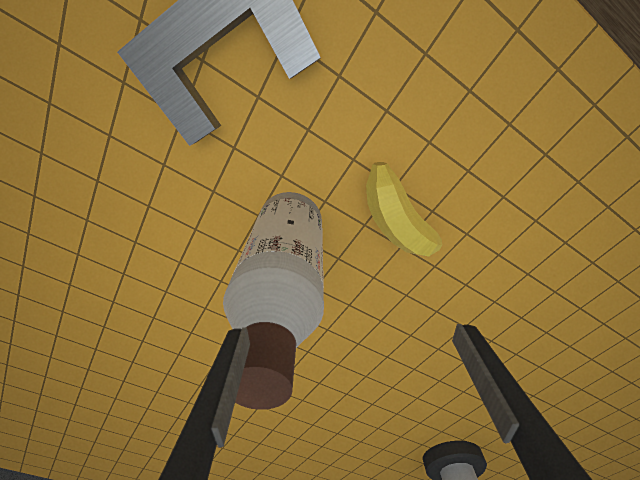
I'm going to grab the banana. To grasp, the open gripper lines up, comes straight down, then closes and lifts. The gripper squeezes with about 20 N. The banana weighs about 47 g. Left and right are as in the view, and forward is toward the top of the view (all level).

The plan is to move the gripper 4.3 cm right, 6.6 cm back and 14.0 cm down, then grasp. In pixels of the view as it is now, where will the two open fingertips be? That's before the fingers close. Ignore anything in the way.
[338, 267] and [422, 265]

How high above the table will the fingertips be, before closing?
1.6 cm

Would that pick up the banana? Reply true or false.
false

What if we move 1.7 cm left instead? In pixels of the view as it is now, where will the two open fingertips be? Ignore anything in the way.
[202, 335] and [407, 332]

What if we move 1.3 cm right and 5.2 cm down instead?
[293, 258] and [438, 256]
